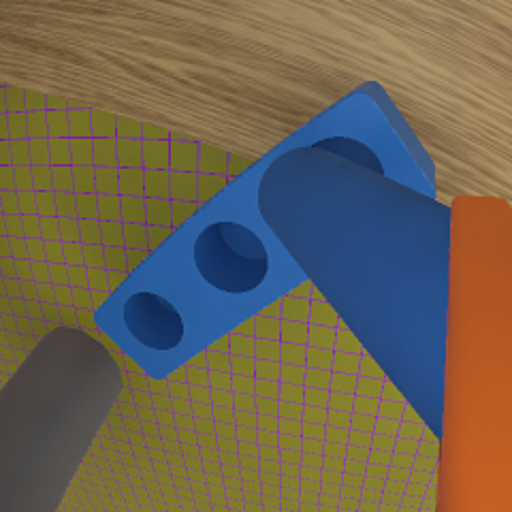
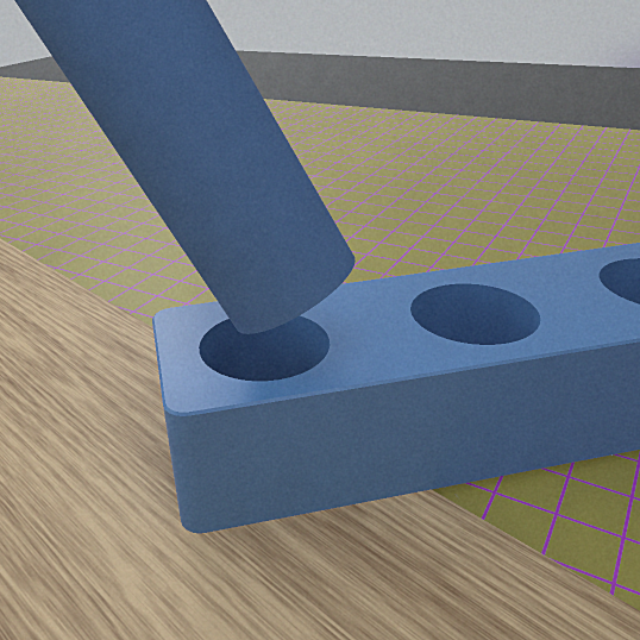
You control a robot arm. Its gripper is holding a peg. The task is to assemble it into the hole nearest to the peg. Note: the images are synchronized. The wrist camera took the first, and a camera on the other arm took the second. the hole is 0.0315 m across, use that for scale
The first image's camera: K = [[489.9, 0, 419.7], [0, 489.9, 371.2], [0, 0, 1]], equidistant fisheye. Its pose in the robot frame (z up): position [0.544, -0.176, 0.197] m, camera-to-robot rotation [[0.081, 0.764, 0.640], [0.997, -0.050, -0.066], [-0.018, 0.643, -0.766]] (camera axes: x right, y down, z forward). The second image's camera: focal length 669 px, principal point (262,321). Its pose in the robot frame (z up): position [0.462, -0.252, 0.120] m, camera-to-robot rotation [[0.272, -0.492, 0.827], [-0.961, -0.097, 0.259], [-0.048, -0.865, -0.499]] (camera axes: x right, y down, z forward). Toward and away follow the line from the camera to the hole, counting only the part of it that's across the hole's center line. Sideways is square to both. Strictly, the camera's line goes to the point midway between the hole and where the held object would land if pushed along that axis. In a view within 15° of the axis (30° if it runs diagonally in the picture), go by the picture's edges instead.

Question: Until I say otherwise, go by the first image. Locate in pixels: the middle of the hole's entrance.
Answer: (339,180)

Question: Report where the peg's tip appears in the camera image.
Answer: (305,194)

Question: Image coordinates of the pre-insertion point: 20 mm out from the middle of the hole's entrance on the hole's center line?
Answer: (328,200)

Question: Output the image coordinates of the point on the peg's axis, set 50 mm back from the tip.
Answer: (365,240)

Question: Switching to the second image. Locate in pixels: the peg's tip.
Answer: (293,291)

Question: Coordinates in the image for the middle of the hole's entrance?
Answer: (264,343)

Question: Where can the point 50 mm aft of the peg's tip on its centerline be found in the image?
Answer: (167,89)

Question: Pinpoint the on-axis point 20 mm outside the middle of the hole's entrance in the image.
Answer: (260,268)

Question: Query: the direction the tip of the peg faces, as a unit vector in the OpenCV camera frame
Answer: [0.52, 0.79, 0.32]

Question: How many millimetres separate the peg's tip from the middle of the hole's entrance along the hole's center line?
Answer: 15.7 mm

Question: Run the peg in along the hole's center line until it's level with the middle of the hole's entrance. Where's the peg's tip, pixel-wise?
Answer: (295,350)

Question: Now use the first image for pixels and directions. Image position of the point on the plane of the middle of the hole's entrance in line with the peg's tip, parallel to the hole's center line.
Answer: (315,179)

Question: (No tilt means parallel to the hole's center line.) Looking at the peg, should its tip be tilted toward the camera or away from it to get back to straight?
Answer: toward

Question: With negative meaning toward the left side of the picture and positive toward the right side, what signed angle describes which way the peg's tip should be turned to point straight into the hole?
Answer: +22°

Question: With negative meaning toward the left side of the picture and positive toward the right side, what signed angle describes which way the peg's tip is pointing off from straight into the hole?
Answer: -22°

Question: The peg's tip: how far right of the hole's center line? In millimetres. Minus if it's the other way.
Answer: -7.3

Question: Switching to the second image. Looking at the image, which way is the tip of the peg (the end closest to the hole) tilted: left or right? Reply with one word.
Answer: right

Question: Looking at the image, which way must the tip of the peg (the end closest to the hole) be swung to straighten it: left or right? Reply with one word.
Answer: left
